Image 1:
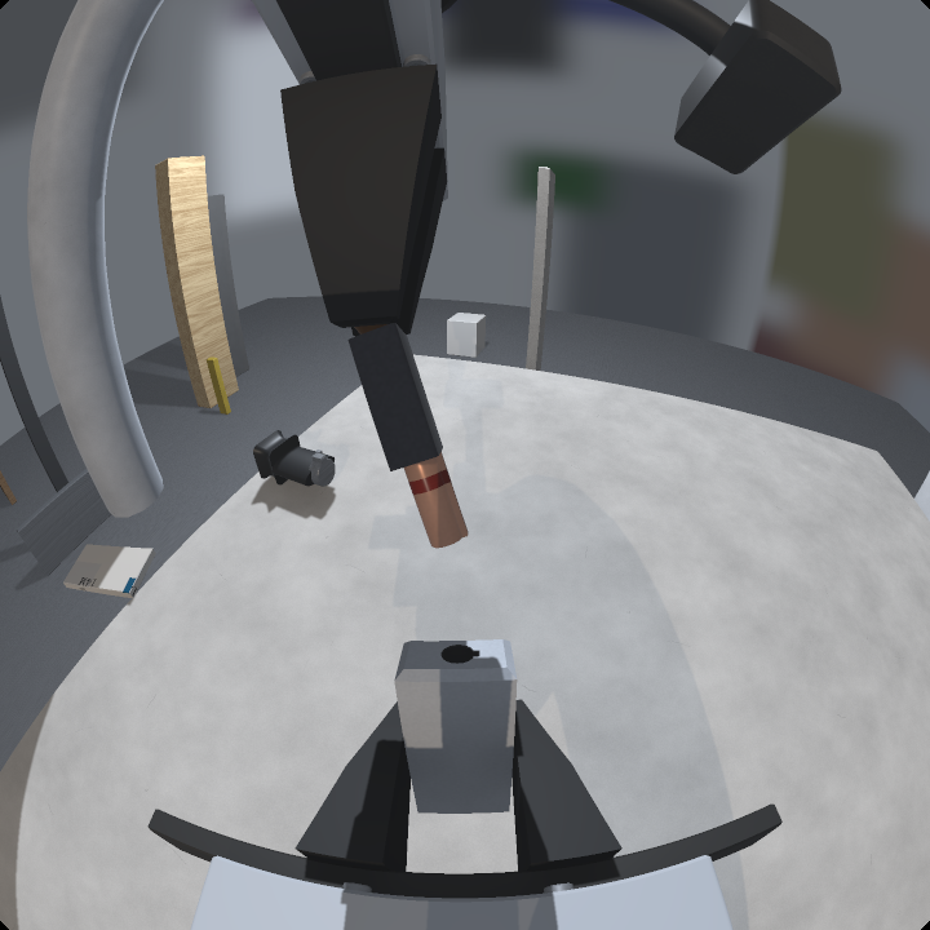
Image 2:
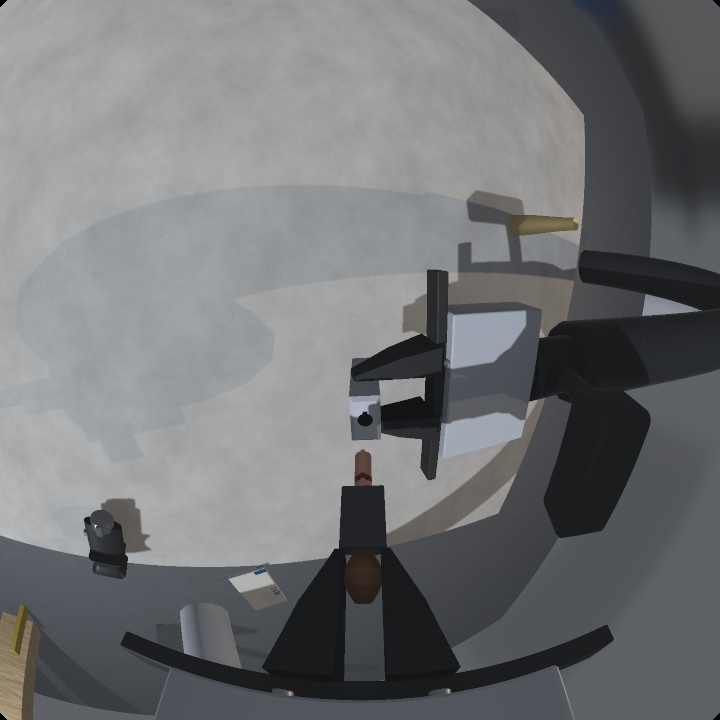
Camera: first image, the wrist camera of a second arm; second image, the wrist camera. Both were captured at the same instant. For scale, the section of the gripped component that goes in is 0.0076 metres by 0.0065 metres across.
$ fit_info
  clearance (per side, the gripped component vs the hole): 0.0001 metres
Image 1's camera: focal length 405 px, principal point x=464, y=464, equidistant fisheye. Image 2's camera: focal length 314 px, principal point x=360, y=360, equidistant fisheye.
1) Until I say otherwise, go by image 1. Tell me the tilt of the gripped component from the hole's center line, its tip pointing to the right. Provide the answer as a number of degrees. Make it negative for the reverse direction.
16
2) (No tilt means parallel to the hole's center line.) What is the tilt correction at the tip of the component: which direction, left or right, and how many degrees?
Left, 16°
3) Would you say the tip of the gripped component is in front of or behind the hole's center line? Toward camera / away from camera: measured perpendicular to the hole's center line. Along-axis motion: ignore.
Behind
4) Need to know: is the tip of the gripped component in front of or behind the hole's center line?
Behind
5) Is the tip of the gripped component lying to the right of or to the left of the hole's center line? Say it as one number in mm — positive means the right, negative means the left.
-1.1
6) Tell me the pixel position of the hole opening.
x=457, y=653
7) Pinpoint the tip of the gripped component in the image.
x=447, y=541
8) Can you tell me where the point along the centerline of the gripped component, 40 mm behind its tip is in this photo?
x=380, y=340
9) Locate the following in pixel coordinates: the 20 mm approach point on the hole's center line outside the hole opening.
x=454, y=570
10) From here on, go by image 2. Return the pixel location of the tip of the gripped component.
x=363, y=455
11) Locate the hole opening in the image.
x=365, y=420
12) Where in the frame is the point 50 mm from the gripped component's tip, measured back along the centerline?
x=363, y=577
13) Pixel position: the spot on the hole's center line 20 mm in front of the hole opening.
x=365, y=445
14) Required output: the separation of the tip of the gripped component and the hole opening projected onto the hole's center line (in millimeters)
25.7 mm
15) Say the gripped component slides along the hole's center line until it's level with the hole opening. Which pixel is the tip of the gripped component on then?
x=363, y=422
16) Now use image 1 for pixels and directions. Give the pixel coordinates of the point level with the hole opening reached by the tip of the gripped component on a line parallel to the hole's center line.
x=452, y=651
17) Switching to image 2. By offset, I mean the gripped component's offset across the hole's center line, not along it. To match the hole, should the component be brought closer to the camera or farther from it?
Closer
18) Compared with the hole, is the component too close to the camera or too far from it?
Too far
